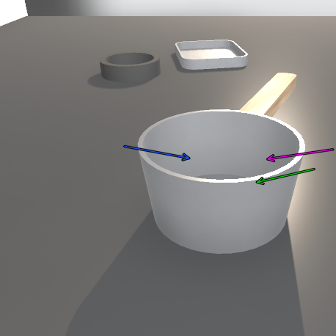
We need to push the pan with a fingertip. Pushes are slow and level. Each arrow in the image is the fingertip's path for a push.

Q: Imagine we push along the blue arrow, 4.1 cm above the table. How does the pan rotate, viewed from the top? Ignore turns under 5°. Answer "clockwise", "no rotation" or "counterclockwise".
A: counterclockwise
